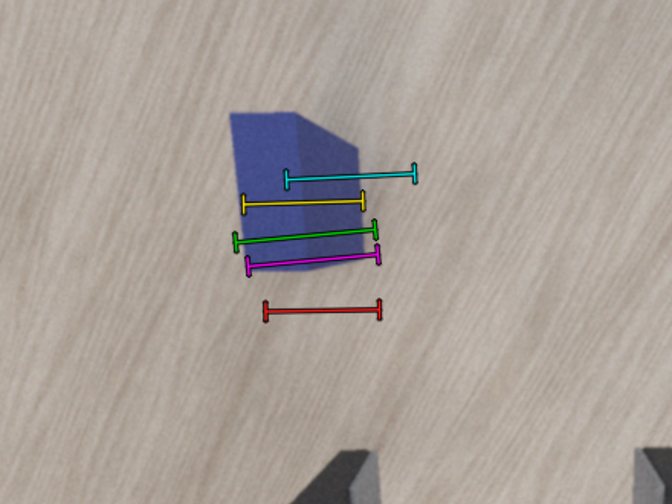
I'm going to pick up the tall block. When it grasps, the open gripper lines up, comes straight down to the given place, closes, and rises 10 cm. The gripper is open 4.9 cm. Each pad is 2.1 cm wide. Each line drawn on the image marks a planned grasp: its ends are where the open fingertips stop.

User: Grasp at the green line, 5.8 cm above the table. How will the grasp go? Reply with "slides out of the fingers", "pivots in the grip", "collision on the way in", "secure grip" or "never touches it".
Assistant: secure grip
